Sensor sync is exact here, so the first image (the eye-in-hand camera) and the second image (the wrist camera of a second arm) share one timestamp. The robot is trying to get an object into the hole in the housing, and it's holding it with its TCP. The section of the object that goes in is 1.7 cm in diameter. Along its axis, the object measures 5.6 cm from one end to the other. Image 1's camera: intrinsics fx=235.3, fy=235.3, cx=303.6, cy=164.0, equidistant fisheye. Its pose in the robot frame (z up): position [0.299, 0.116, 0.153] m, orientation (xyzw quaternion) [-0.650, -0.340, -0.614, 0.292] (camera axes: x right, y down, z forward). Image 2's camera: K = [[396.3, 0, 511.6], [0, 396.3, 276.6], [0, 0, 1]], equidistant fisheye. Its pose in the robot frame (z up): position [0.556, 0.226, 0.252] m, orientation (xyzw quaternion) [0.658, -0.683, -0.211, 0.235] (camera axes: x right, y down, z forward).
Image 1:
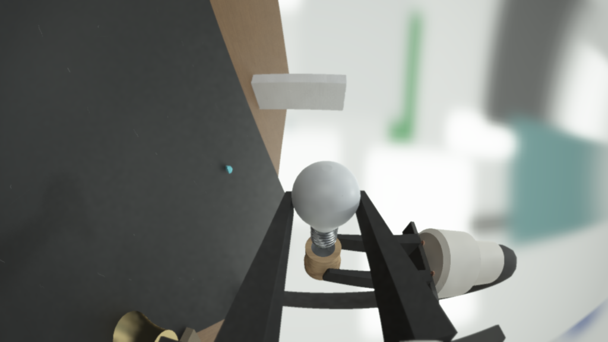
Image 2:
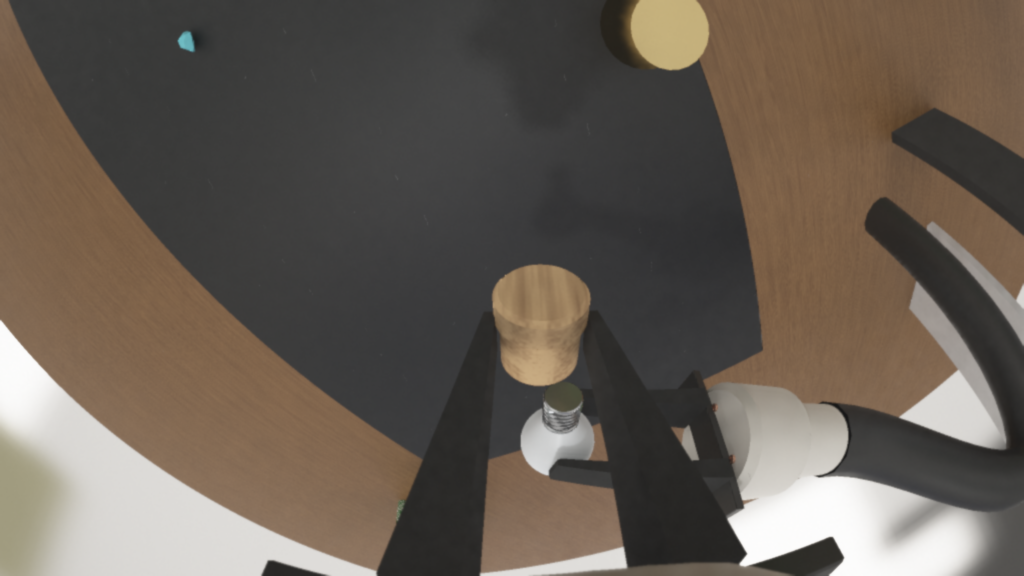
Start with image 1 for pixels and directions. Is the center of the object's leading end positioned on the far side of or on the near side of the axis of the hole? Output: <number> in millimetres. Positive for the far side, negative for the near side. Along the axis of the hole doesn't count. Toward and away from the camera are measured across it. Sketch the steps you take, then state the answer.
Image 1: leading end at (323, 237), hole at (323, 246)
Image 2: leading end at (563, 396), hole at (539, 355)
Let g be the gap along the axis, d the offset away from image 1's camera, and s the offset to the right in image 1
s ≈ 0.0 mm
In image 1 it looks 6.0 mm out along the axis: 0.55 g + 0.84 d = 6.0
In image 2 it looks 10.7 mm across the axis (right is positive): -0.99 d + 0.14 s = 10.7
Solving: g = 27.4 mm, d = -10.8 mm
=> -10.8
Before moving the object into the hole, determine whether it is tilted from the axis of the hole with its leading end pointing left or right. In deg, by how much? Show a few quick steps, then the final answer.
Leading end at (323, 237)
50 mm back along its center line: (326, 177)
If it were straight, that would be at (326, 177)
The difference has a component of 0.0 px right
At about 2.06 px/mm, that's 0.0 / 2.06 = 0.0 mm
Its rear end leans asin(0.0 / 50) = 0° that way
=> 0 deg
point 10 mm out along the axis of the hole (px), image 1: (323, 239)
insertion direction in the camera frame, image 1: [0.03, 0.80, 0.60]
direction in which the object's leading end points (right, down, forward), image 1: [0.03, 0.80, 0.60]
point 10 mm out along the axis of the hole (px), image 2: (538, 372)
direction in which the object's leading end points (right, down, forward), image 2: [-0.02, -0.79, -0.61]
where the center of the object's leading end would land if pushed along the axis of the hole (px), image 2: (569, 352)
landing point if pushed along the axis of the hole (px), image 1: (322, 259)
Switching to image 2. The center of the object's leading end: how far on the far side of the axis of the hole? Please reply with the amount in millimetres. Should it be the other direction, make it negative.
2.1
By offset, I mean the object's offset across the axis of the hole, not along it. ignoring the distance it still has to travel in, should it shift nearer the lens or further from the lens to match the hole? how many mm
nearer the lens, 2.1 mm
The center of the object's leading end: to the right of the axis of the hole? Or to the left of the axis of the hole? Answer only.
right
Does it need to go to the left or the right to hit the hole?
left
